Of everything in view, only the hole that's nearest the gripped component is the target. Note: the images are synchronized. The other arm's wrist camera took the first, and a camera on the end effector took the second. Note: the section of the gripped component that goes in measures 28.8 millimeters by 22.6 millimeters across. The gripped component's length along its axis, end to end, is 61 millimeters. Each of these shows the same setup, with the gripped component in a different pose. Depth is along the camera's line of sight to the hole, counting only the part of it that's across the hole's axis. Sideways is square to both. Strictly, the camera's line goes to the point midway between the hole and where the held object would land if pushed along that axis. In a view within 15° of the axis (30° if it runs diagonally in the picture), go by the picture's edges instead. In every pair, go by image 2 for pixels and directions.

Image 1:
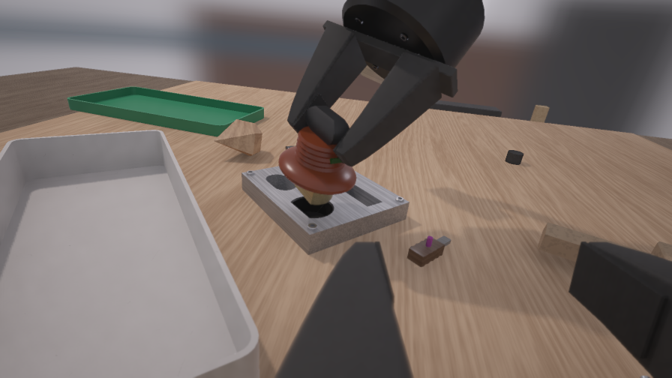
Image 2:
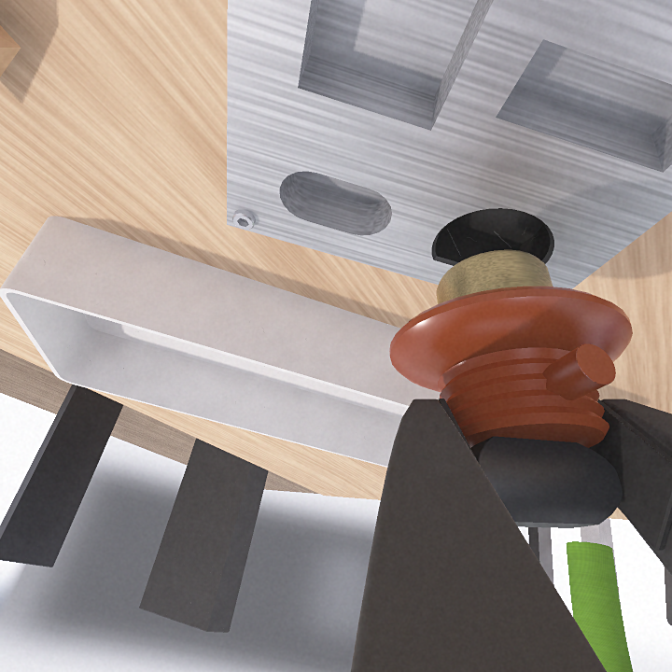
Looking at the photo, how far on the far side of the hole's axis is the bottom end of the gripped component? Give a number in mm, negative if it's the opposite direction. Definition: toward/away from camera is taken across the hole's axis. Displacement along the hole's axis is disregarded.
0.2

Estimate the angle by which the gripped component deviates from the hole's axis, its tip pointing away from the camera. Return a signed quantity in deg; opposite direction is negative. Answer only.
-3

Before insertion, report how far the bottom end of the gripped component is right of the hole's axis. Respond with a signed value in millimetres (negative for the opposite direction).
-0.1

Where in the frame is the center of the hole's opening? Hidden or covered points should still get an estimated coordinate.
(490, 251)

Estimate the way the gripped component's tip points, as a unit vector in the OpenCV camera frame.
[0.00, -0.87, 0.49]

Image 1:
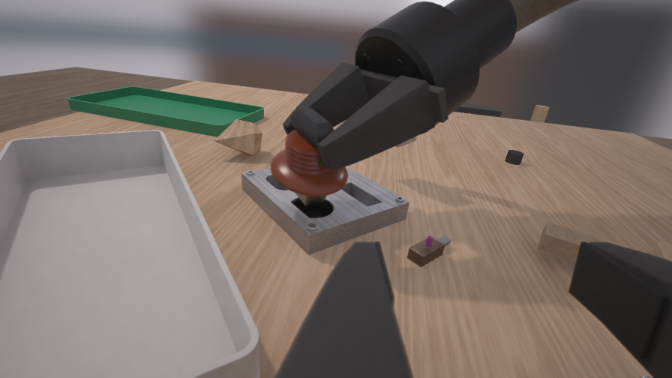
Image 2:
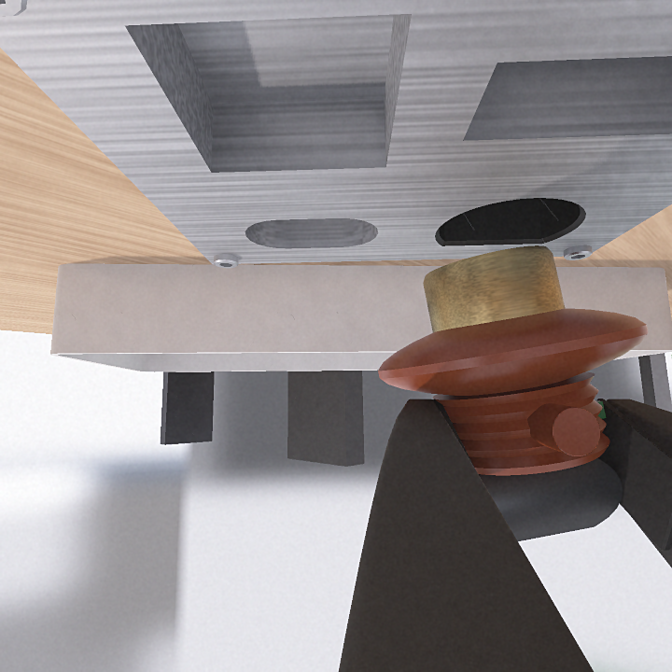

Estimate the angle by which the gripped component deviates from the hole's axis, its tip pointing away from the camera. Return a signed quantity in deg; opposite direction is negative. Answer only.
-8

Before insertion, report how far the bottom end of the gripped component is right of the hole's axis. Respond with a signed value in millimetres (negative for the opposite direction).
-5.5

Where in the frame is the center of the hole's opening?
(506, 229)

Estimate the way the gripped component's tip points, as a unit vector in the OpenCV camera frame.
[-0.18, -0.98, 0.08]

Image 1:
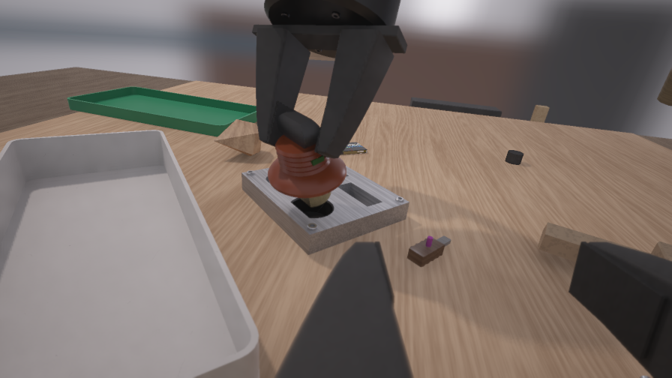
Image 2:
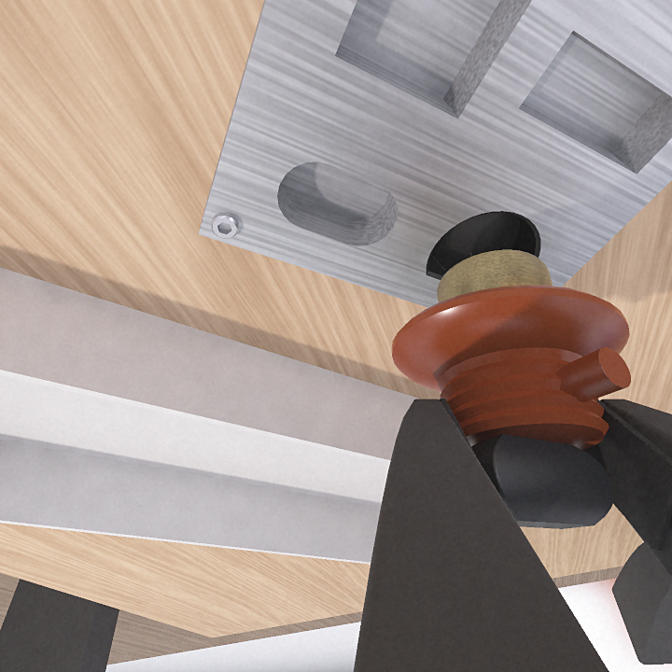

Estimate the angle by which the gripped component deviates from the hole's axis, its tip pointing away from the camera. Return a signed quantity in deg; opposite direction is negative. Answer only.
-11

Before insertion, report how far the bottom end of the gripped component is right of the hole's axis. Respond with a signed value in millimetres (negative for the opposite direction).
-0.7

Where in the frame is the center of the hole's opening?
(482, 262)

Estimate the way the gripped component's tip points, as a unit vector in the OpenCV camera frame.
[0.00, -0.87, 0.49]
